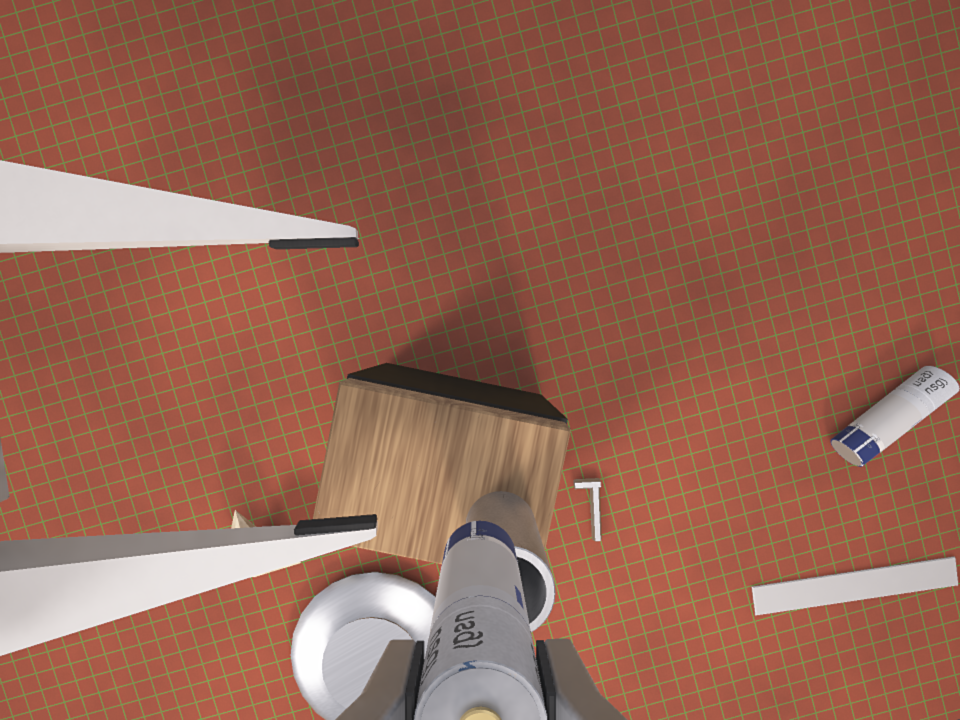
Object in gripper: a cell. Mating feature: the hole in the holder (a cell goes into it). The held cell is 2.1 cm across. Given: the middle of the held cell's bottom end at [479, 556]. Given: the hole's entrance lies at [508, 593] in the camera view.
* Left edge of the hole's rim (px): [470, 595]
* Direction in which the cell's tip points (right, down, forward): [0.00, 0.00, 1.00]
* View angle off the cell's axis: 21.0°
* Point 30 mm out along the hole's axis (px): [515, 656]
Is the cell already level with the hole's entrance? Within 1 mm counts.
Yes
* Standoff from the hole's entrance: 0.6 mm
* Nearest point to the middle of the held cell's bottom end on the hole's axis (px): [508, 594]
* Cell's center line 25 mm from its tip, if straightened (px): [480, 600]
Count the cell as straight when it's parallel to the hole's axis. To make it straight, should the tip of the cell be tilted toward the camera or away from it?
The tip should be tilted 2.5° toward the camera.
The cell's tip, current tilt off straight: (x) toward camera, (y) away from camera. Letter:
y
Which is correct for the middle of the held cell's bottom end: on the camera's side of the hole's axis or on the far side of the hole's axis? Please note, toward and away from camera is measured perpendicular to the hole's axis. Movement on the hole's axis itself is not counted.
Camera's side
